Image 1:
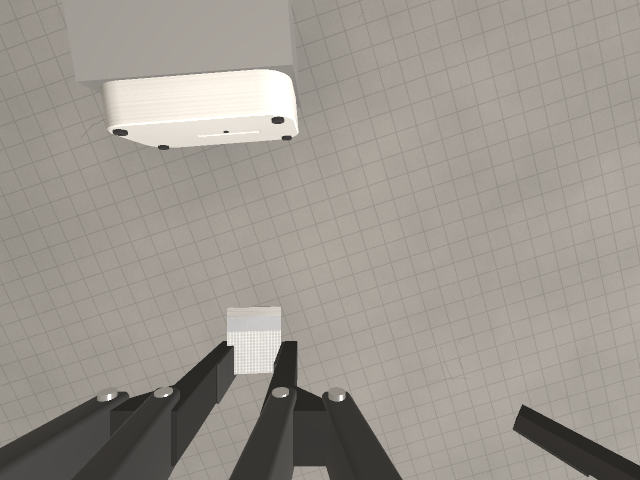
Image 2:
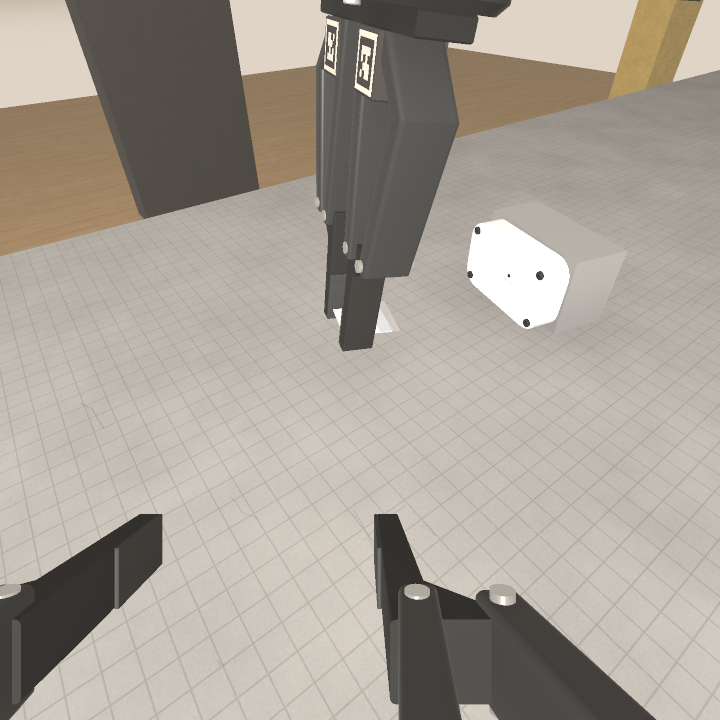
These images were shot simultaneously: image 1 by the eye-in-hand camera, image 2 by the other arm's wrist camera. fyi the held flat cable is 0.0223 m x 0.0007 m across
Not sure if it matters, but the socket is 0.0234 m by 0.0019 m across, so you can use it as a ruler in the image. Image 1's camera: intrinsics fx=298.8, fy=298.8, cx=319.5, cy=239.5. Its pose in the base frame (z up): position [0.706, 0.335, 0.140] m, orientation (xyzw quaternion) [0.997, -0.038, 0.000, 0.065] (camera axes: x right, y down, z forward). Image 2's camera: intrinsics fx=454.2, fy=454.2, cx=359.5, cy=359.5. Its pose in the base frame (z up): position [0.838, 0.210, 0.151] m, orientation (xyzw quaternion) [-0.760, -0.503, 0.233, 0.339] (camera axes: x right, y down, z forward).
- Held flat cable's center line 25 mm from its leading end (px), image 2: [343, 320]
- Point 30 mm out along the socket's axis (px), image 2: [459, 294]
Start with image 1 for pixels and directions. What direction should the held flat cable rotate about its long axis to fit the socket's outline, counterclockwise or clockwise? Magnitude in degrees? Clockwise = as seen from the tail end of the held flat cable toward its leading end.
Counterclockwise, 6 degrees
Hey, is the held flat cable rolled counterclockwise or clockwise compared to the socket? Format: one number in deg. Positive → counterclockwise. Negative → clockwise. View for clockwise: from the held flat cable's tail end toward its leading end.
-6
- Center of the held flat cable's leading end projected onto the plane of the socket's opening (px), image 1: [235, 133]
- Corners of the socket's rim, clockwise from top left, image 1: [198, 135], [258, 130], [259, 132], [200, 136]
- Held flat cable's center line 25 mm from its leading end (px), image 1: [254, 366]
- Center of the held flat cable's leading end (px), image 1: [254, 306]
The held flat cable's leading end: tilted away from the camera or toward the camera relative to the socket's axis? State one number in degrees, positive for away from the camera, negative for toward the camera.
6
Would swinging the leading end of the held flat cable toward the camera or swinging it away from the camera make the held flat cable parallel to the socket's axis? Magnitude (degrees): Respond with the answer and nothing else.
Toward, 6 degrees
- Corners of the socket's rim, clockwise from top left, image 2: [495, 270], [521, 291], [520, 294], [494, 273]
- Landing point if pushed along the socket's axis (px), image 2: [510, 284]
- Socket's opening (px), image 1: [229, 133]
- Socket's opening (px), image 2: [507, 282]
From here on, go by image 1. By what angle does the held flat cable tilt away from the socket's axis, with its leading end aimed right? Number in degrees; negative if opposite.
6
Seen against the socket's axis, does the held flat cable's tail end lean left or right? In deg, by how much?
Left, 6 degrees
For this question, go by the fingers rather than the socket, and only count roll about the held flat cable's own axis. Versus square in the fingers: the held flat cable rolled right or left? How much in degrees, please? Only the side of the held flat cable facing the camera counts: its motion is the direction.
Right, 6 degrees
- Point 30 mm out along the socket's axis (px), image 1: [237, 211]
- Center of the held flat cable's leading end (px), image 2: [391, 315]
